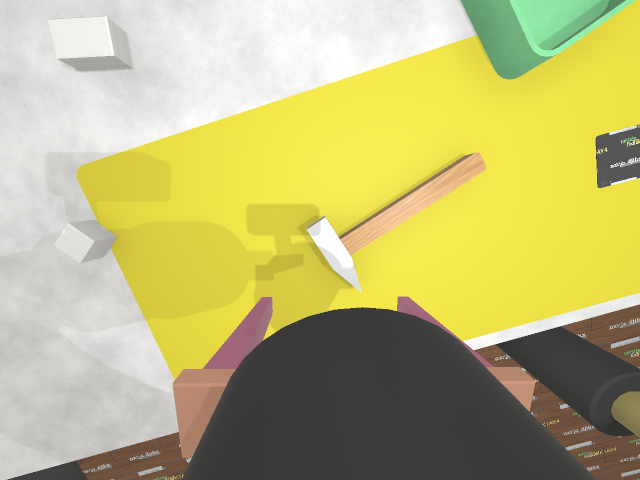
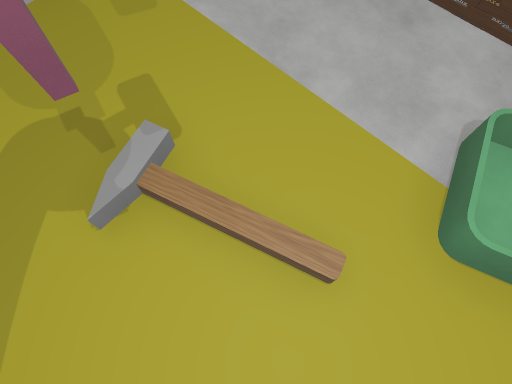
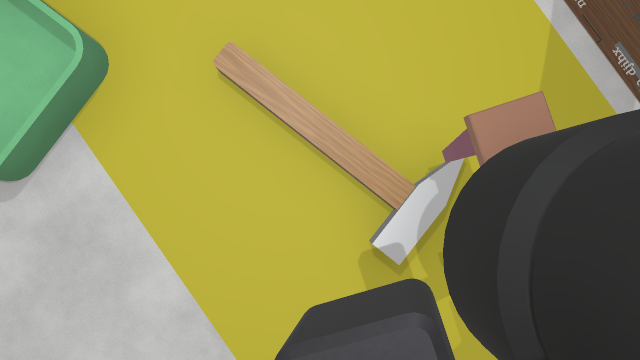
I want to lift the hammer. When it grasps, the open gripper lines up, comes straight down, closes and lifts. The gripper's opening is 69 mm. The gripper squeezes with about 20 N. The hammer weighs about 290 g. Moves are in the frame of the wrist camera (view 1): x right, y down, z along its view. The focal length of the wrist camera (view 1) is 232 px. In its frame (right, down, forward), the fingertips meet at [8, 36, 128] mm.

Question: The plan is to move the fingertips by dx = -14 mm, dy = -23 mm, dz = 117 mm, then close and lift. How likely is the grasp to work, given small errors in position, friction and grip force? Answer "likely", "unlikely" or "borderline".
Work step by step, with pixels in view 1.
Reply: Open fingertips: [281, 251] and [346, 251]
Their height above the table: 9 mm
Way in: a finger hits the hammer at [348, 252].
Answer: unlikely

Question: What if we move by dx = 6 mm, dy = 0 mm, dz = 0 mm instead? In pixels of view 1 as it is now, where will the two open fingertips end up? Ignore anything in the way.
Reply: [283, 304] and [407, 304]

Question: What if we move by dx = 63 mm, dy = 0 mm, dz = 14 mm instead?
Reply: [380, 298] and [492, 298]

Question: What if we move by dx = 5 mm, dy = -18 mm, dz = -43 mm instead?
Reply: [261, 289] and [449, 289]

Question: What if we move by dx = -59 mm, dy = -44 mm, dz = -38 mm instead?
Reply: [100, 219] and [279, 219]
